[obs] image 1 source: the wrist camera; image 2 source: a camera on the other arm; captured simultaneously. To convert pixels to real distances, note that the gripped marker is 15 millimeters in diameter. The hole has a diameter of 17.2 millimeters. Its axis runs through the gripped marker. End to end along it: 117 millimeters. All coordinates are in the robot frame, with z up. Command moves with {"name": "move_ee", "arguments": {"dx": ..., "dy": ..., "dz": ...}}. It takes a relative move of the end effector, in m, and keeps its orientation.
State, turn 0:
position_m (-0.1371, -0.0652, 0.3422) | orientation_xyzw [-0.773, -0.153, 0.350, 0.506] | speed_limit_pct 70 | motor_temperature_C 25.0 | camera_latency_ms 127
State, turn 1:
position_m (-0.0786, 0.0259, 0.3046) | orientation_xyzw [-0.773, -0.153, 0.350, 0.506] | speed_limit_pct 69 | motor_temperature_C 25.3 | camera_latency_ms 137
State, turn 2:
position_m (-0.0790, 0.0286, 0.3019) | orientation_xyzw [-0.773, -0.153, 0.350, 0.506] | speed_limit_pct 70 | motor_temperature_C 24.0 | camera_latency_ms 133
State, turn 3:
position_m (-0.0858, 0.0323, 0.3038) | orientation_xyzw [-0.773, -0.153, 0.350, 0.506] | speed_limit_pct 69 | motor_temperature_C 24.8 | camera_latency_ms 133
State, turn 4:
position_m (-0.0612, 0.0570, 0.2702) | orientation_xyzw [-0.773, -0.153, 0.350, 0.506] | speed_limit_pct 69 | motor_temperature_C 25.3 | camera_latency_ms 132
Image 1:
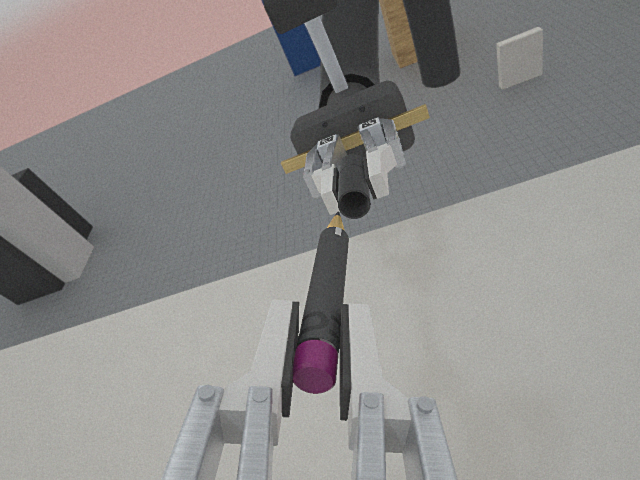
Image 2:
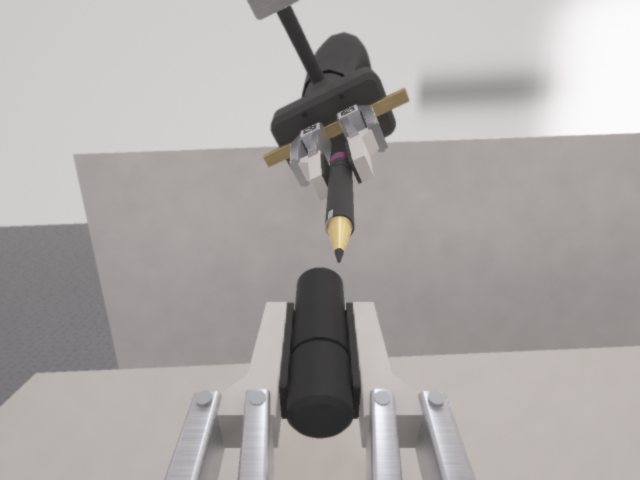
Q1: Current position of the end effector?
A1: (-0.0612, 0.0570, 0.2702)
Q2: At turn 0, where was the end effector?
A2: (-0.1371, -0.0652, 0.3422)
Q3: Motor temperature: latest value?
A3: 25.3 C
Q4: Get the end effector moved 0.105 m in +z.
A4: {"name": "move_ee", "arguments": {"dx": 0.0000, "dy": 0.0000, "dz": 0.1050}}
